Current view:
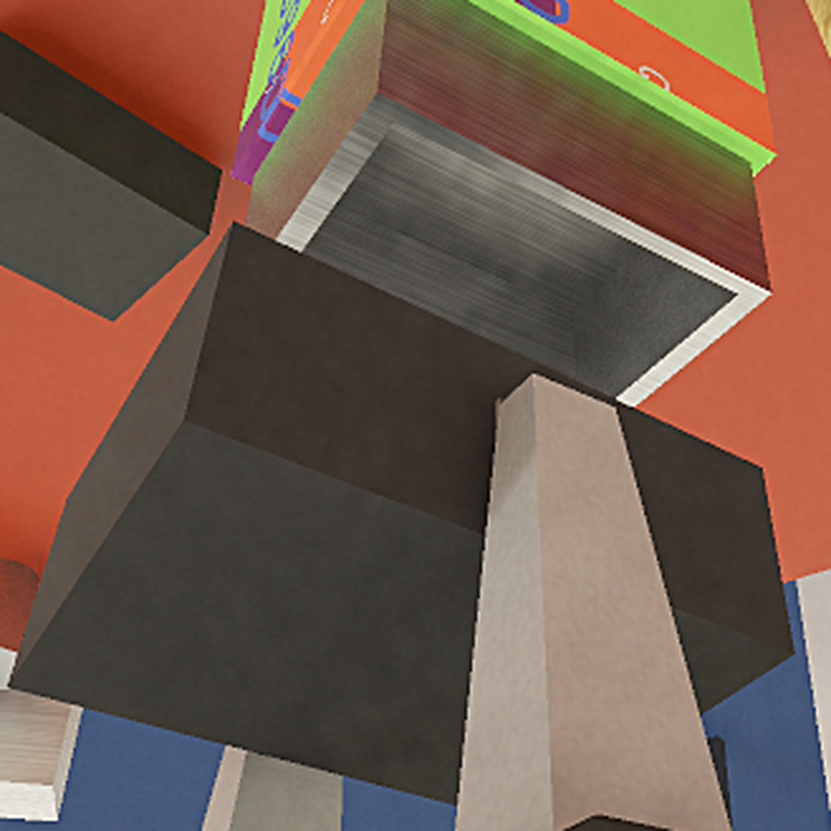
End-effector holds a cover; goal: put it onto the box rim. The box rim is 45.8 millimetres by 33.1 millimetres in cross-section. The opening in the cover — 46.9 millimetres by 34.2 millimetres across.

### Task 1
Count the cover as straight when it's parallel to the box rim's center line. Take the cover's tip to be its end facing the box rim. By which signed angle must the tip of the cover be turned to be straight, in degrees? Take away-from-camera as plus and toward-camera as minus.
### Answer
-6°

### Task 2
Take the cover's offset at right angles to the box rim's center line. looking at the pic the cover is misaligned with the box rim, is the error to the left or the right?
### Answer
to the left
